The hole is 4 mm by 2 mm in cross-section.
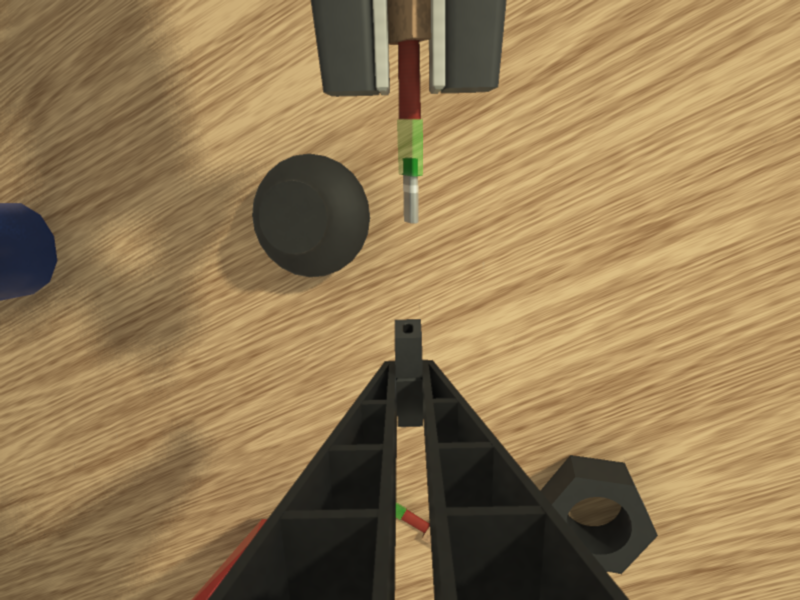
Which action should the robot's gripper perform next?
Swing the grasped piece's back end 9° closer to the camera, pivoting on its tip. Roll it 29° clockwise, as seen from its back end. Move the grasped piece 1 mm left and 1 mm closer to the camera. Then guide it straight in.
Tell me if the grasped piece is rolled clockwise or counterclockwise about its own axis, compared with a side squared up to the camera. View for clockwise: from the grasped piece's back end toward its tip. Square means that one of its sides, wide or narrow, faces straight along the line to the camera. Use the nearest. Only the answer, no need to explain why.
counterclockwise
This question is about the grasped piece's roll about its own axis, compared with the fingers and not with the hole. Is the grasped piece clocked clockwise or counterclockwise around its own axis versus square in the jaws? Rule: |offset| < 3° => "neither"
counterclockwise
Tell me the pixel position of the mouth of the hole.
[407, 328]
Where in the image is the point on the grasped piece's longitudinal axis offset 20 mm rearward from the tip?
[409, 111]
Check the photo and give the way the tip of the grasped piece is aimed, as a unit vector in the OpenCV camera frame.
[0.02, 0.95, 0.32]
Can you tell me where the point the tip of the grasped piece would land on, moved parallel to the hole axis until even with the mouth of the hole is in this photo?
[413, 325]
